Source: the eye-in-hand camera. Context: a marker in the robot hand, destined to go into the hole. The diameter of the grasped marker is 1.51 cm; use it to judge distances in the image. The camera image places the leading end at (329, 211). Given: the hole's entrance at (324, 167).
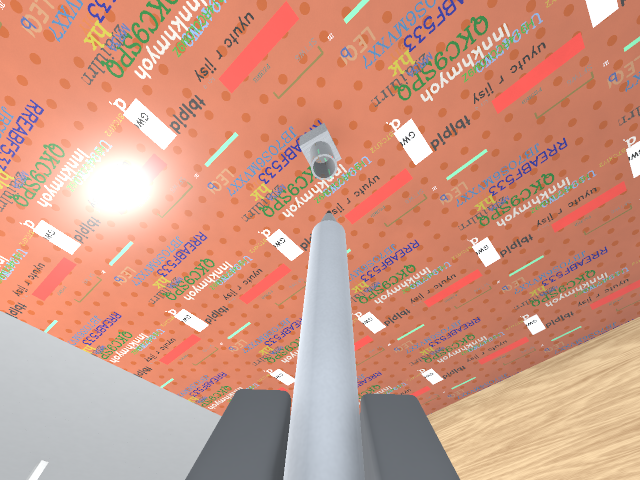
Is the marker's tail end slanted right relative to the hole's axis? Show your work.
Leading end at (329, 211)
50 mm back along its center line: (327, 271)
If it were straight, that would be at (340, 268)
The difference has a component of 12.5 px left
At about 2.7 px/mm, that's 12.5 / 2.7 = 4.6 mm
Its tail end leans asin(4.6 / 50) = 5° that way, so its leading end points right
Answer: no
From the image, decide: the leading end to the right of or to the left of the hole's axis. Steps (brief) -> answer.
Leading end at (329, 211), hole at (324, 167)
Gap along the axis ≈ 66.7 mm
Pushed straight in, it lands at (321, 172)
Its miss has a component of 3.8 px left
Scale that way ≈ 1.4 px/mm
Offset = 3.8 / 1.4 = 2.7 mm
Answer: left
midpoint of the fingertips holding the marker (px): (325, 423)
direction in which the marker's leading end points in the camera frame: [0.03, -0.53, 0.85]
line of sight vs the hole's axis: 17 degrees
